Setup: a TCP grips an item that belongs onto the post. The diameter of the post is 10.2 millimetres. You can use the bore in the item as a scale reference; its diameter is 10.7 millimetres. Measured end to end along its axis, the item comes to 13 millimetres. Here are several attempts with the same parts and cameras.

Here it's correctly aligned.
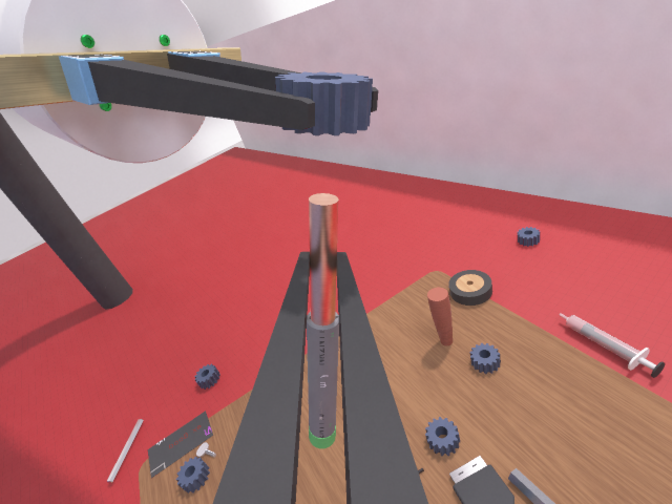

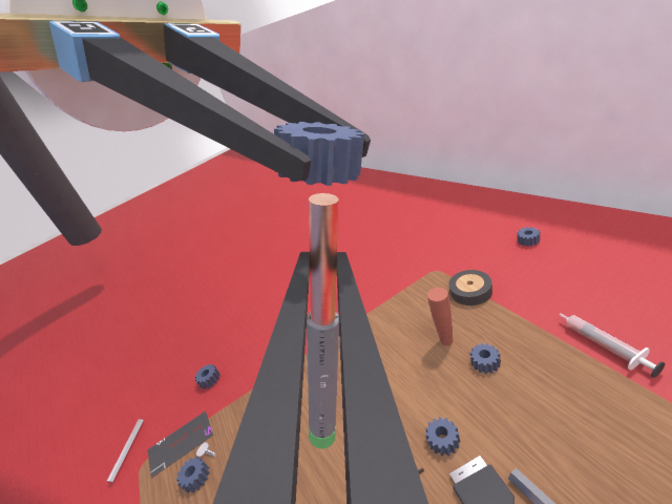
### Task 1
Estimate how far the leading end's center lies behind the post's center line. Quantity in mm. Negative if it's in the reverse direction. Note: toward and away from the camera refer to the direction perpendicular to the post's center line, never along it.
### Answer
0

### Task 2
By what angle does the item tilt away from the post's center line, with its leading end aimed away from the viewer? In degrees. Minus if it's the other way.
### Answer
-2.7
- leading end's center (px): [317, 171]
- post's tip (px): [323, 199]
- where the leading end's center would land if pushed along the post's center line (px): [317, 198]

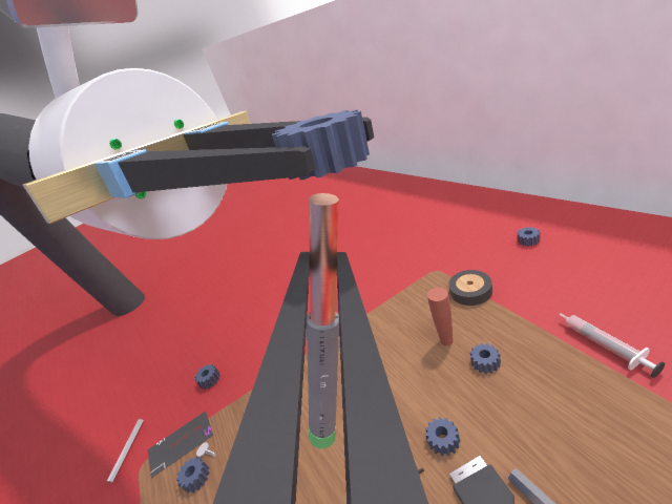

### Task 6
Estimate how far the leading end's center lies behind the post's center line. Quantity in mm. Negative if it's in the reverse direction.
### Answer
-1

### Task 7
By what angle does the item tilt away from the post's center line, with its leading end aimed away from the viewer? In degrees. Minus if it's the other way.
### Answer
-4.1
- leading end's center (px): [326, 164]
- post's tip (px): [323, 199]
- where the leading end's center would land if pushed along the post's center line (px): [326, 200]

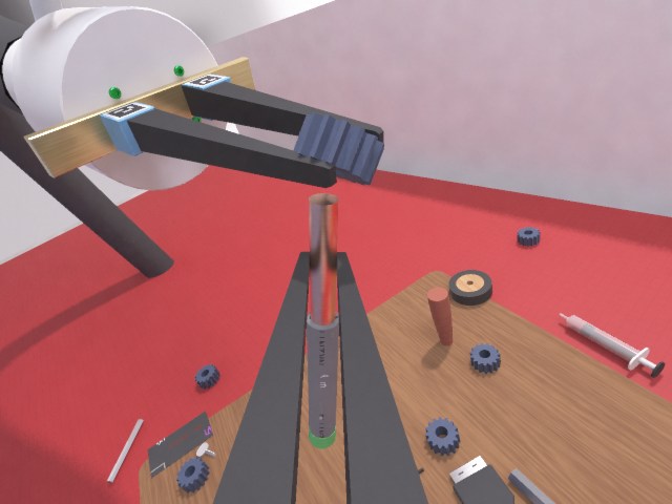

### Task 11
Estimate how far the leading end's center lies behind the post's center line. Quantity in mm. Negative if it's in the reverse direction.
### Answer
+3

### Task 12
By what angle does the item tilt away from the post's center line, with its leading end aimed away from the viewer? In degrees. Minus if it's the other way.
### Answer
-26.2
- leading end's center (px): [331, 170]
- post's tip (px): [323, 199]
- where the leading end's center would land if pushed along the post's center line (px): [330, 195]

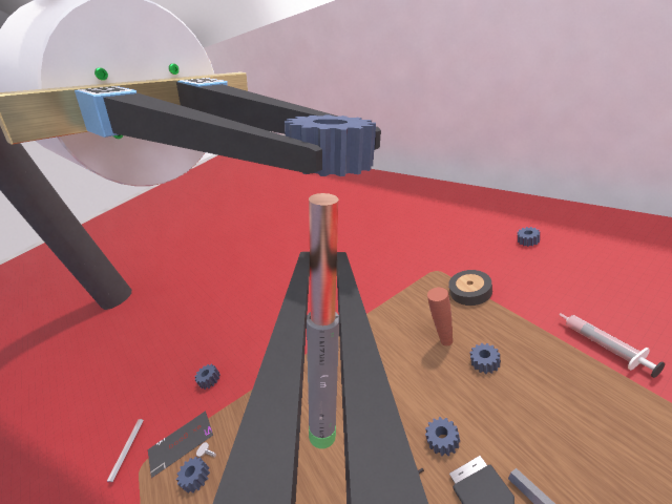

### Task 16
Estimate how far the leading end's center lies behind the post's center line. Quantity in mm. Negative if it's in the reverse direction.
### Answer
0

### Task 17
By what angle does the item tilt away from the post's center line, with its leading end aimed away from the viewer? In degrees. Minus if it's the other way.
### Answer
-3.5
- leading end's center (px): [329, 164]
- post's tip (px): [323, 199]
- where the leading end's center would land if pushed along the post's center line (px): [329, 199]

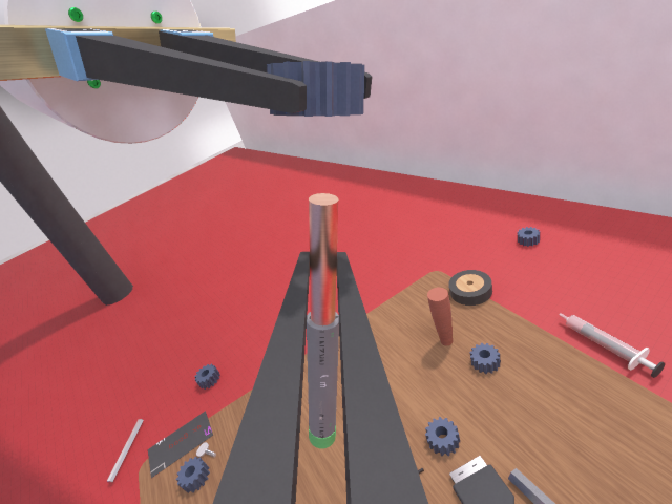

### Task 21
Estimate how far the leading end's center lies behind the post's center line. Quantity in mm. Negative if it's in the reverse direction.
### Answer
0

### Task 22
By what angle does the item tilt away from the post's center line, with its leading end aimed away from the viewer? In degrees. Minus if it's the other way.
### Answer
-8.5
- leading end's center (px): [317, 114]
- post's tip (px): [323, 199]
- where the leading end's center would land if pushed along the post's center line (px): [317, 199]

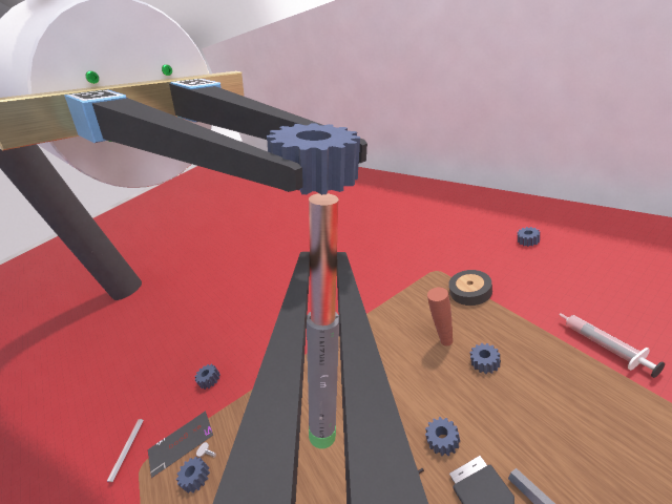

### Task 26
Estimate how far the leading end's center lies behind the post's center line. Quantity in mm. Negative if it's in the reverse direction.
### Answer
-3

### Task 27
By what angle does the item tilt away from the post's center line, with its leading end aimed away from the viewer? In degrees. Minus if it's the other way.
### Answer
+2.0
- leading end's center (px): [314, 176]
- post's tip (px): [323, 199]
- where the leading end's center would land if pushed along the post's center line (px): [314, 203]

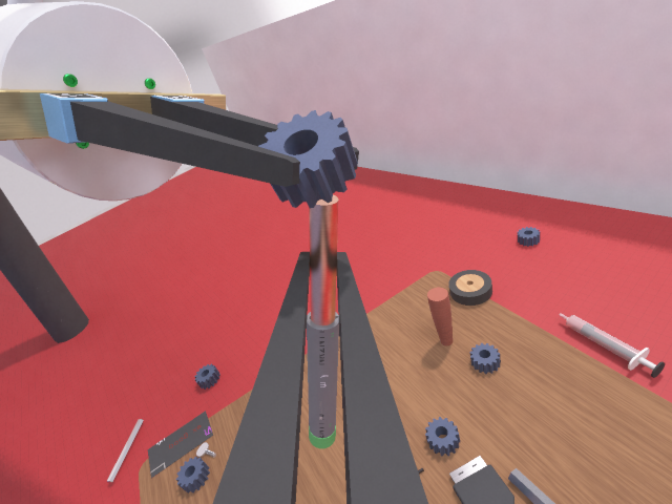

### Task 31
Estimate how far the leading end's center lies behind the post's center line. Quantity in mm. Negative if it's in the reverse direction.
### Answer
-4

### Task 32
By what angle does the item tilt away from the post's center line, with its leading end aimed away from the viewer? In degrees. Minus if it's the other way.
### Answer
+24.4
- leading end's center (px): [314, 174]
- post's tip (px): [323, 199]
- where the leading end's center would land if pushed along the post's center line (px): [315, 203]
